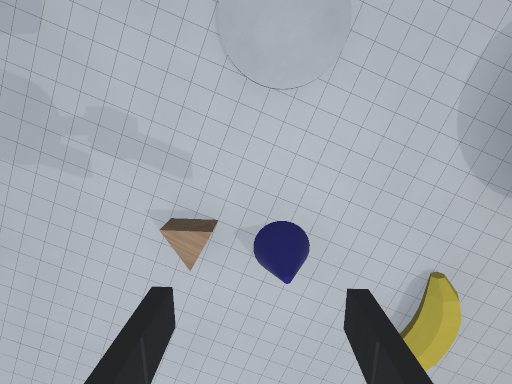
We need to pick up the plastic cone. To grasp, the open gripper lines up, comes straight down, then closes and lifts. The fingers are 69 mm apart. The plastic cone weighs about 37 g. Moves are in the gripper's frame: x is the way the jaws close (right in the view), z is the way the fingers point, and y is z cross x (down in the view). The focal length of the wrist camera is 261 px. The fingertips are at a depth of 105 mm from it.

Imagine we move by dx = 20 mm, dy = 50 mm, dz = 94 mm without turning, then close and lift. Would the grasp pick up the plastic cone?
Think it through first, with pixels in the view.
Open fingertips: (241, 285) and (328, 286)
Their height above the table: 34 mm
Way in: clear.
The fingers overlap it by 7 mm from their tips.
They meet a corner or a slope.
That's too steep for friction to hold.
Answer: No.
